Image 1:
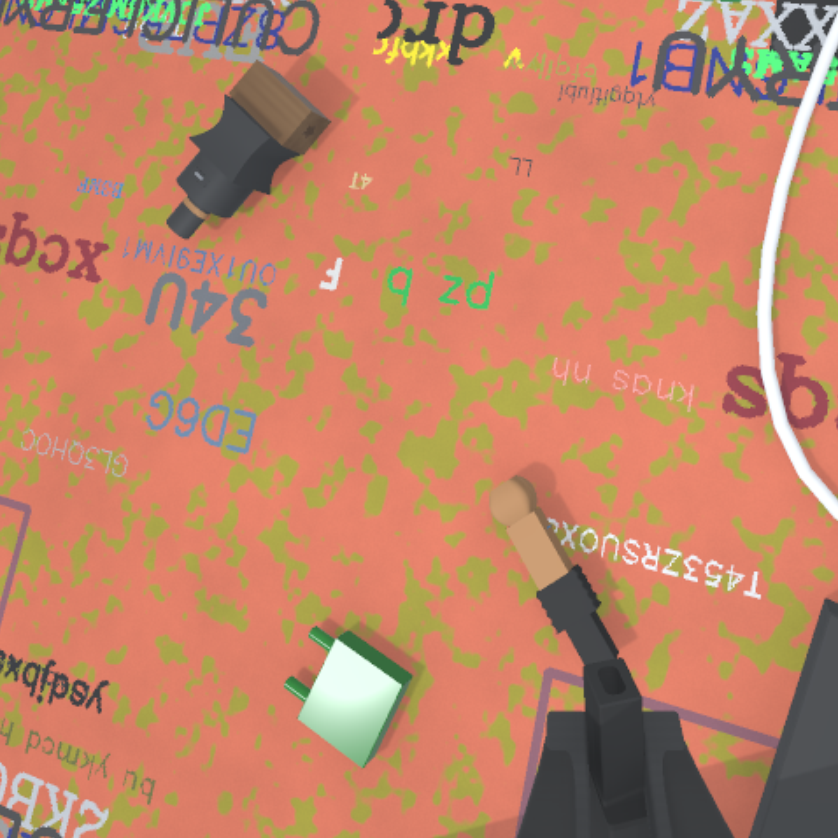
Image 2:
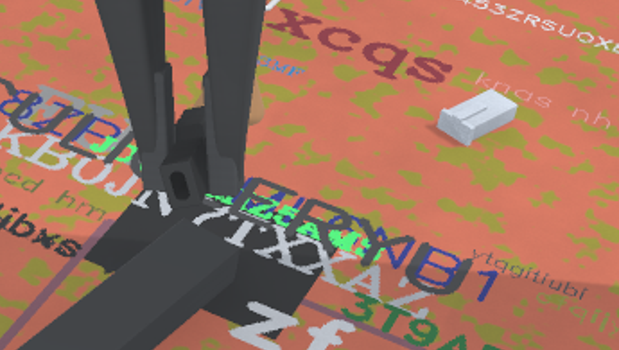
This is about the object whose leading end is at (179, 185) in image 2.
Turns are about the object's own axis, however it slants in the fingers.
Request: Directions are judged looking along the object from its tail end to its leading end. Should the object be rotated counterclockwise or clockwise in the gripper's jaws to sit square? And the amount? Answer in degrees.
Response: 13° counterclockwise
